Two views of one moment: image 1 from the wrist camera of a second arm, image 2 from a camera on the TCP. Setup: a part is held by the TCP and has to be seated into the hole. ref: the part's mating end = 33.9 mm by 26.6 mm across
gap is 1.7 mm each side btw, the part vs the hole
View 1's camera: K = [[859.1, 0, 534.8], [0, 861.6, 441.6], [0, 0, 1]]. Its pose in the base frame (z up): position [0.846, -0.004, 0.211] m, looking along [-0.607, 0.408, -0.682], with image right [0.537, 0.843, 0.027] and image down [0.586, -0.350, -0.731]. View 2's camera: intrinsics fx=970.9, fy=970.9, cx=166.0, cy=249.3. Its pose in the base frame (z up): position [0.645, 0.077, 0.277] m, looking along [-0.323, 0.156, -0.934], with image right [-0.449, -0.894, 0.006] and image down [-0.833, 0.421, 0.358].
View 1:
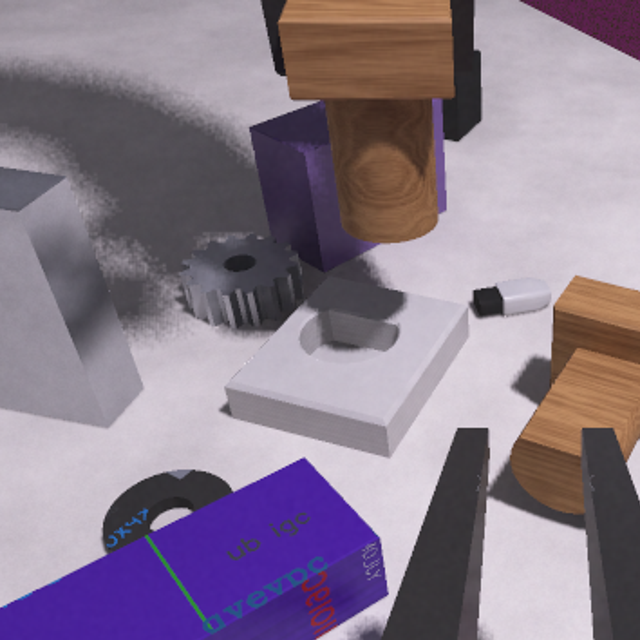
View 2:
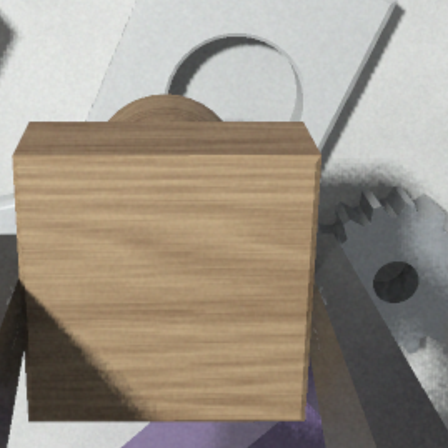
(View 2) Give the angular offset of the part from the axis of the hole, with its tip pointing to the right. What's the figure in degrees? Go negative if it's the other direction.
0

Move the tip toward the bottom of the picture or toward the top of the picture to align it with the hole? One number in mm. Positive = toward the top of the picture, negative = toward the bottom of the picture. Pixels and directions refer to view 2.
4.2

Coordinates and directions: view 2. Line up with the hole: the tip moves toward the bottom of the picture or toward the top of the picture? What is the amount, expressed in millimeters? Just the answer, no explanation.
up, 4.2 mm

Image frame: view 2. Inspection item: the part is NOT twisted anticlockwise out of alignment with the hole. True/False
False

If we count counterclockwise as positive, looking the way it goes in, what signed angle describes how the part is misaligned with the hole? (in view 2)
24°

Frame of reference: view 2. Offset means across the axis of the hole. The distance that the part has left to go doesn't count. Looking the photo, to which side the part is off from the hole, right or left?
Left

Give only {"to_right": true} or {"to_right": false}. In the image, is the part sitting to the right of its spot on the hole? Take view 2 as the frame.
{"to_right": false}
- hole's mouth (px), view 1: x=349, y=331
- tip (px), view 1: x=390, y=219
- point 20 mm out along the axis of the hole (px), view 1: x=342, y=286
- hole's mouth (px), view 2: x=235, y=106
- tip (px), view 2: x=165, y=166
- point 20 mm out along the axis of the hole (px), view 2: x=241, y=123
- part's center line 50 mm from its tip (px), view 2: x=166, y=246
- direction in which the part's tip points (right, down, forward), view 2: [-0.01, -0.37, 0.93]
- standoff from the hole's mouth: 44.2 mm
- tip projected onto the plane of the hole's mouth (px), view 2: x=164, y=121
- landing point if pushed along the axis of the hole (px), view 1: x=400, y=323
